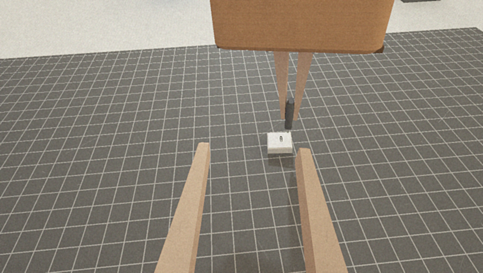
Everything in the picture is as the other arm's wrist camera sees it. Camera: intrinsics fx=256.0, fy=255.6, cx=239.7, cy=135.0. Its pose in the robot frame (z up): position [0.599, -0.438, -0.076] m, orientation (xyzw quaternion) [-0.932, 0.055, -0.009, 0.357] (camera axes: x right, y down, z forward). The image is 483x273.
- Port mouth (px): (281, 138)
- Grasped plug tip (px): (287, 130)
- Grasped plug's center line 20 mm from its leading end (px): (289, 115)
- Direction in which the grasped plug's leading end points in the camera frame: [0.05, 0.71, 0.70]
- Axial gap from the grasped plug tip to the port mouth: 0.0144 m
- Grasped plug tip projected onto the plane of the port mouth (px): (287, 139)
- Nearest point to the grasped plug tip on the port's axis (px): (281, 129)

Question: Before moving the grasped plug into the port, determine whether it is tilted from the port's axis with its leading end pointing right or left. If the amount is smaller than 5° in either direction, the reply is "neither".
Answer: neither

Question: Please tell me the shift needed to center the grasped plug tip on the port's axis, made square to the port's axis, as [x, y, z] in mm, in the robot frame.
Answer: [-6.3, 2.5, -0.6]

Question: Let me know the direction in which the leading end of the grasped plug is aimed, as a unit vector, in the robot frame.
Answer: [0.02, -0.07, -1.00]

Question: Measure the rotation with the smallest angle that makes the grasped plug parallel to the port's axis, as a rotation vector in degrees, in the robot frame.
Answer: [3, -4, 0]

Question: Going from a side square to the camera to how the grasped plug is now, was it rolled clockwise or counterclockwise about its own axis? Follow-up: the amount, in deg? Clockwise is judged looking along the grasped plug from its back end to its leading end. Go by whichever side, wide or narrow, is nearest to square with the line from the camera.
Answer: Can't tell exactly from this view: somewhere between 26° clockwise and 15° counterclockwise. I'd look again from closer, or from another side.

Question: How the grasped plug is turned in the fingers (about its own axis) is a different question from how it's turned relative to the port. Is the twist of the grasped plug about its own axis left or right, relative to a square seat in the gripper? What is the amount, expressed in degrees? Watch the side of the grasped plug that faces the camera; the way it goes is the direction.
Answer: Can't tell exactly from this view: somewhere between 18° left and 22° right. A closer look or another angle would help.

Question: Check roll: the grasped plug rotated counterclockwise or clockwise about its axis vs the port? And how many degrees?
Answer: Unclear from this view: somewhere between 35° clockwise and 5° counterclockwise. I'd look again from closer, or from another side.

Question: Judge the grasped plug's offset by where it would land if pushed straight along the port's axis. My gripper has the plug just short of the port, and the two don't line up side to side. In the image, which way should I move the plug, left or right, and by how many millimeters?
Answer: Left, 6.7 mm

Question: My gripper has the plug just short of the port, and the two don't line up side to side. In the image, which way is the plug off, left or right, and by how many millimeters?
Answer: Right, 6.7 mm
